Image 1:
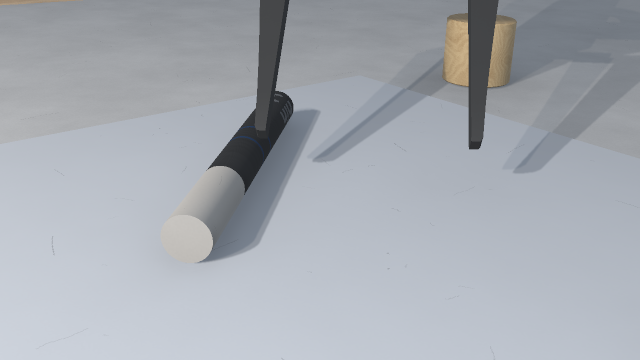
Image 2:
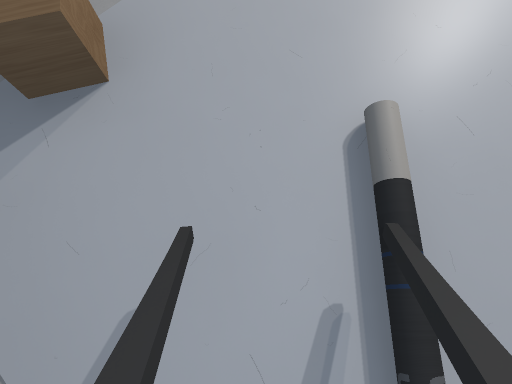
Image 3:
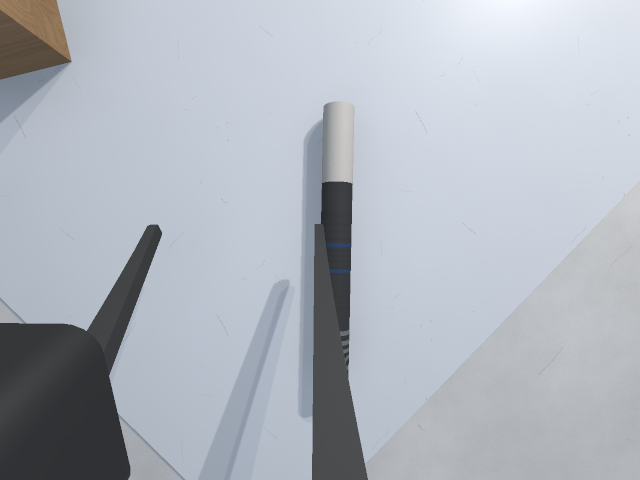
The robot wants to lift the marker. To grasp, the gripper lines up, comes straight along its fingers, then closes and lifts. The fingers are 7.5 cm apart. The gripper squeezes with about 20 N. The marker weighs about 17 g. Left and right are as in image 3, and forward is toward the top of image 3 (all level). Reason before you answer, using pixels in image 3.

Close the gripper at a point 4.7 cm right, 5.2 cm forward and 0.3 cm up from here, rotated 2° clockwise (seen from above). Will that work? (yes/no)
Open fingertips: (256, 116) and (413, 120)
Their height above the table: 2.4 cm
Way in: clear.
Between the pads: nothing. They close 0.7 cm to the side of it.
Answer: no
